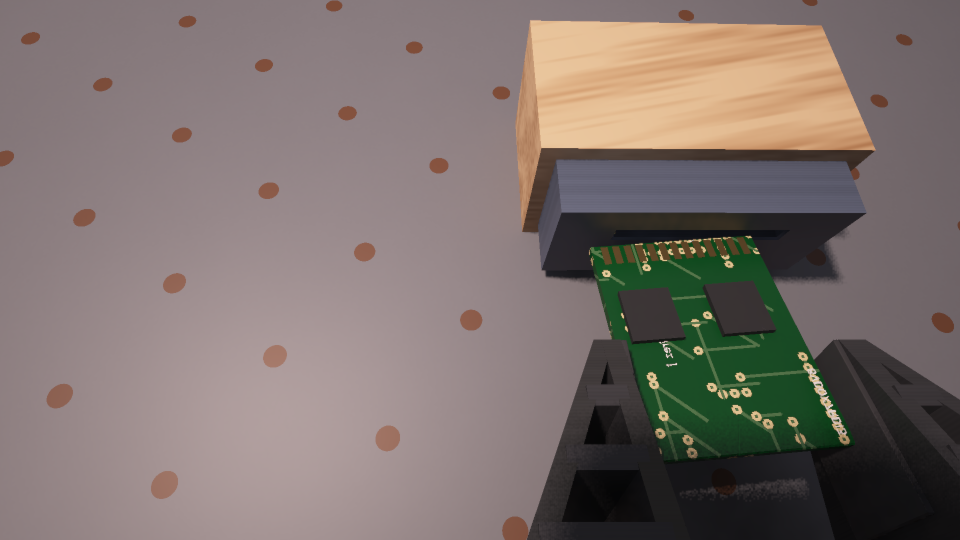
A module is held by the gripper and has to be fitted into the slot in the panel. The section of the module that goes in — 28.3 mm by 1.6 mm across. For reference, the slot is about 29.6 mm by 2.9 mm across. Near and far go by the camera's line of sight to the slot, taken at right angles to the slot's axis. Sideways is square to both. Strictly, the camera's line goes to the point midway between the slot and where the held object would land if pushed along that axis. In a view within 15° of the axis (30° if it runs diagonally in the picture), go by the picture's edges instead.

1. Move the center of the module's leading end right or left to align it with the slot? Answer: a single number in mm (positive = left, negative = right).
-5.1

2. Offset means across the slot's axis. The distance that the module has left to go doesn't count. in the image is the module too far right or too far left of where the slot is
too far left

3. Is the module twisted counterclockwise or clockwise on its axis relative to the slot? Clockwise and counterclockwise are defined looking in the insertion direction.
counterclockwise

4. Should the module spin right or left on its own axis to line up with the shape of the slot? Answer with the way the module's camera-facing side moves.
right

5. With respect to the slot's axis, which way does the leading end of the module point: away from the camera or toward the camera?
away

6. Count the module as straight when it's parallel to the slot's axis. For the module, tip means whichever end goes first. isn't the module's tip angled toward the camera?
no
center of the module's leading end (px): (669, 243)
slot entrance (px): (699, 235)
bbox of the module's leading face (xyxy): [588, 234, 750, 252]
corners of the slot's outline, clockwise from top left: (618, 231), (786, 231), (777, 238), (613, 239)
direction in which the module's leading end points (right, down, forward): [-0.08, -0.81, 0.58]
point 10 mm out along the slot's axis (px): (711, 287)
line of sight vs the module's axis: 57°
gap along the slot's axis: 1.2 mm
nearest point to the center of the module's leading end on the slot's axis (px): (700, 240)
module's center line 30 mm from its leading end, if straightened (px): (704, 420)
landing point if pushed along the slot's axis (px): (668, 237)
